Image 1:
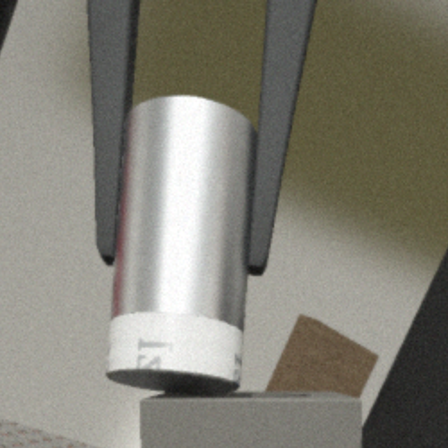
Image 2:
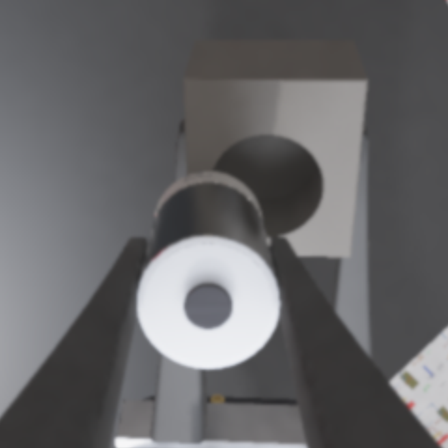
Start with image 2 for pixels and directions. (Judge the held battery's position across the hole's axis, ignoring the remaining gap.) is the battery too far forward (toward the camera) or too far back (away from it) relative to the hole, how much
too far back, 9.4 mm
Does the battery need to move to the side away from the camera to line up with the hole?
No
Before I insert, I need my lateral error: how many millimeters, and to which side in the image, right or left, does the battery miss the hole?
13.3 mm, left
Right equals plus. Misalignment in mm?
-13.3 mm
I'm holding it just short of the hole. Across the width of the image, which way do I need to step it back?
To the right.
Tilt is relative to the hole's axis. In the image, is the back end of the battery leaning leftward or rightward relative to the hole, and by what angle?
Rightward, 3°
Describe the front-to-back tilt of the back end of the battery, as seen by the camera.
Leaning toward the camera
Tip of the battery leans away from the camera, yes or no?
Yes
